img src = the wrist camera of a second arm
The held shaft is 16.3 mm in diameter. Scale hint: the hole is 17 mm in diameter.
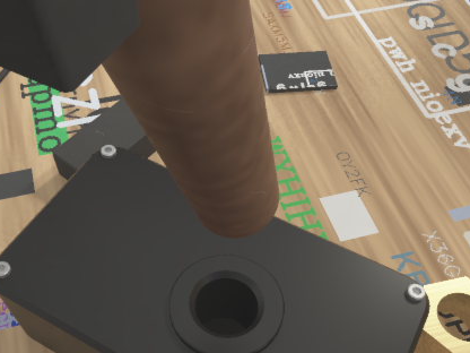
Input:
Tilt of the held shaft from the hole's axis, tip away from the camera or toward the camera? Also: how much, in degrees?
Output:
Away, 18 degrees
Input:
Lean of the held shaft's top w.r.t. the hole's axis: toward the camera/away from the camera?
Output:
Toward
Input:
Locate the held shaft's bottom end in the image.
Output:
[236, 197]
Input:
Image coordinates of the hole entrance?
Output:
[226, 303]
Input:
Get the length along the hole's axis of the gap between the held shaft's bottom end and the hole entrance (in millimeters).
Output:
44.5 mm
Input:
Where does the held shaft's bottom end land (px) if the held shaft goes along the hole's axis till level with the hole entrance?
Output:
[225, 303]
